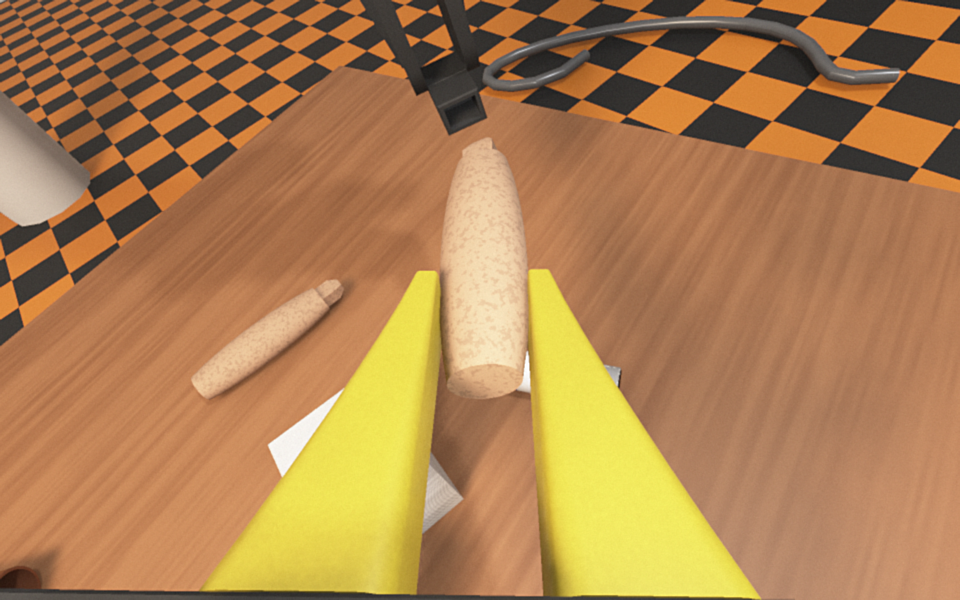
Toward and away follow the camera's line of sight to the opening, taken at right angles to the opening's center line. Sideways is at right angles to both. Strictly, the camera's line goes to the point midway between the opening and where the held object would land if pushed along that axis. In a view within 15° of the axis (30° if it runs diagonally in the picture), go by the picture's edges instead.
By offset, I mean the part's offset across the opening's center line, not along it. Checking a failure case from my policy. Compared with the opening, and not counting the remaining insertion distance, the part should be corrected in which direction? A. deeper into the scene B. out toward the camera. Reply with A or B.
B

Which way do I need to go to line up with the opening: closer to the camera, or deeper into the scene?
Closer to the camera.

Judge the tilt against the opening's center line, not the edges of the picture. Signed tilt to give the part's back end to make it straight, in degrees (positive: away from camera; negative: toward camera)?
+7°

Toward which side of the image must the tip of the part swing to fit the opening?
Left

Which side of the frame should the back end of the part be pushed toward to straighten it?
Right

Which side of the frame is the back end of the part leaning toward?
Left

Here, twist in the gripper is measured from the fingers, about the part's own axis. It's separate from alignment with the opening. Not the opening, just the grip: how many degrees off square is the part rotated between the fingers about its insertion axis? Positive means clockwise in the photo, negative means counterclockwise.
-23°

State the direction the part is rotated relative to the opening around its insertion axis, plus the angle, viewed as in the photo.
counterclockwise, 7°
